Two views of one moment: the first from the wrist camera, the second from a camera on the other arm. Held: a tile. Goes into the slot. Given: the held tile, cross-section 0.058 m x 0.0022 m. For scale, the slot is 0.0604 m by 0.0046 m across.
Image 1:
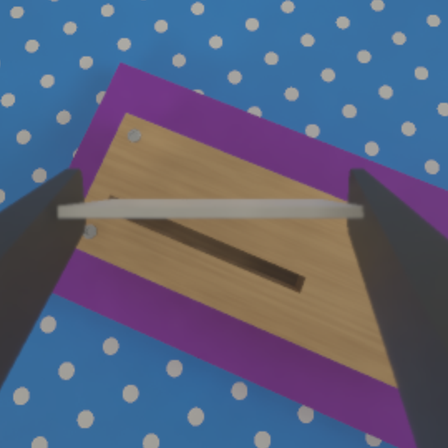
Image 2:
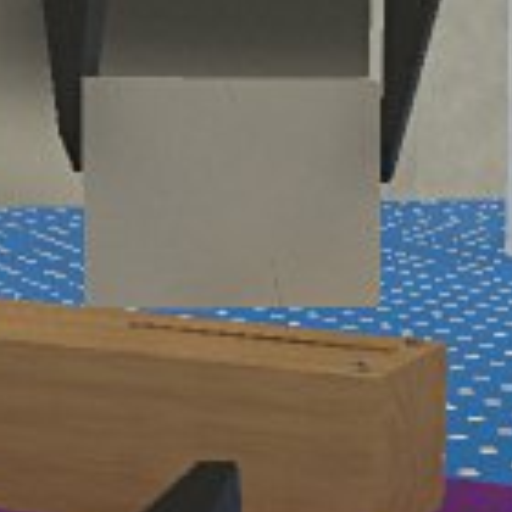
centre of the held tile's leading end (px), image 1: (218, 203)
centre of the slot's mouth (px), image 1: (202, 242)
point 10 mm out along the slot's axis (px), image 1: (199, 243)
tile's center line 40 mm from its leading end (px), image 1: (213, 210)
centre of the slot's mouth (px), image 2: (259, 337)
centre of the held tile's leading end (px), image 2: (233, 307)
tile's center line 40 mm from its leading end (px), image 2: (232, 105)
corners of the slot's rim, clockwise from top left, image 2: (124, 326), (136, 322), (400, 349), (392, 353)
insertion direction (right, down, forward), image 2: [-0.04, 0.99, 0.10]
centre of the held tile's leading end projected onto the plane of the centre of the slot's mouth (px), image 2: (232, 346)
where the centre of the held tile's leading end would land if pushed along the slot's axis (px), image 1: (219, 204)
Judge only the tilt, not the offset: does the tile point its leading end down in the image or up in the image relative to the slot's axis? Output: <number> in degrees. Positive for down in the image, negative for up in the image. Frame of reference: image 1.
-5
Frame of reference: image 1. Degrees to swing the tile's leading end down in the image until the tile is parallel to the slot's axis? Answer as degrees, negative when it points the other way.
5
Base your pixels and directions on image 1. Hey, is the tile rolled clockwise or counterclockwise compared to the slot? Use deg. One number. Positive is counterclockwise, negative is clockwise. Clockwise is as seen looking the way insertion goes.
22
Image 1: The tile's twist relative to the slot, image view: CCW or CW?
CCW
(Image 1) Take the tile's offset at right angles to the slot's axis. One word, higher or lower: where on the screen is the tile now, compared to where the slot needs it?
higher
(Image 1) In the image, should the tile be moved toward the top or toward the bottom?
Bottom
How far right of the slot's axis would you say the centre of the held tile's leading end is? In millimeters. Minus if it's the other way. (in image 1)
4.5
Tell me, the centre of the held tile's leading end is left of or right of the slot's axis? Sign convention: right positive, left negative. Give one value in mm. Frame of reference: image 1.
4.5
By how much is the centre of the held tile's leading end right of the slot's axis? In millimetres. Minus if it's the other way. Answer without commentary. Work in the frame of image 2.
-5.4
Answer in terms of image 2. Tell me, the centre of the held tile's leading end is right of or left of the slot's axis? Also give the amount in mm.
left, 5.4 mm
